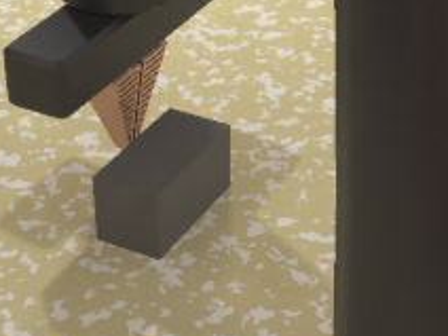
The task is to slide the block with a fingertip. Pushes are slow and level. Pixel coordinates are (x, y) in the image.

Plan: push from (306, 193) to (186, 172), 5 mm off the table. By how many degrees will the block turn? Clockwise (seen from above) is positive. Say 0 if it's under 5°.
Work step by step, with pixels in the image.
In the image, it goes mostly left.
The center of mass is at (164, 181). Projected to the push's height, it's at (165, 204).
The push's line passes above the center of mass.
Pushing left, above the center of mass, turns it counterclockwise.
Answer: -36
